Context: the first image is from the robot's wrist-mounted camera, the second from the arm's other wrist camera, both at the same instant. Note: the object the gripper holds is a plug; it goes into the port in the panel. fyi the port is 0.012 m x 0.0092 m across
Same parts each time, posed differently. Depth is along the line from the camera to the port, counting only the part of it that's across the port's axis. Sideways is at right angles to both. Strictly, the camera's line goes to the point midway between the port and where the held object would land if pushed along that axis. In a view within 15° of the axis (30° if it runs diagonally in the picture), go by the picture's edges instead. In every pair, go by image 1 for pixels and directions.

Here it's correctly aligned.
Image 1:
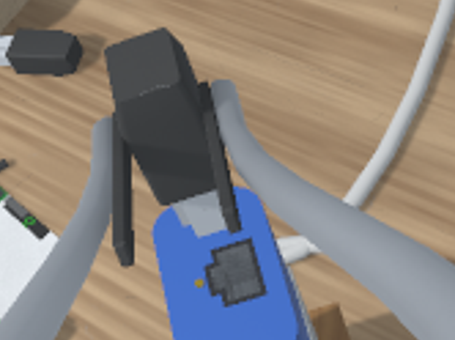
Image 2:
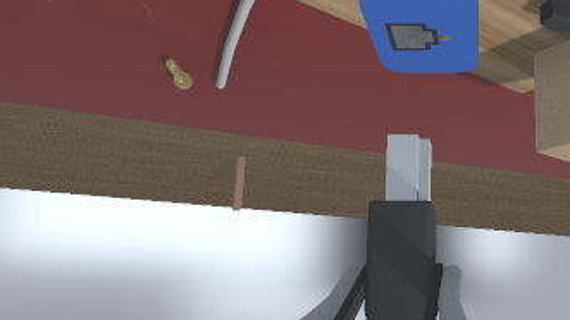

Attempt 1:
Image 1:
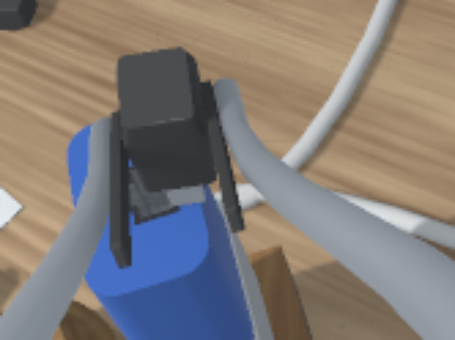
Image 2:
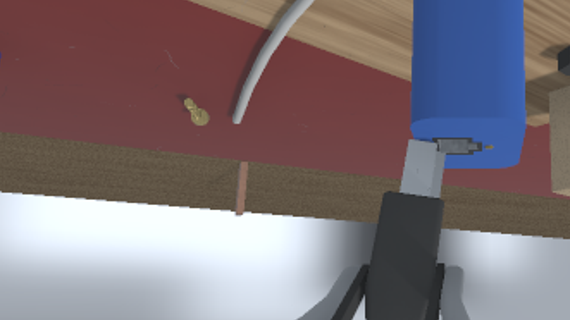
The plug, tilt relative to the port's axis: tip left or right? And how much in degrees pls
left, 2°
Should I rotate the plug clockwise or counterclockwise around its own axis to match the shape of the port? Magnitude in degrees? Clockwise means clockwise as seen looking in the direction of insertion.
counterclockwise, 7°
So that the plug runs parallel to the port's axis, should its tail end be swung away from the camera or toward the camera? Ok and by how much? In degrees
away, 18°
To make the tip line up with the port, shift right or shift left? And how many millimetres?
left, 7.1 mm
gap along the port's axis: 2.1 mm
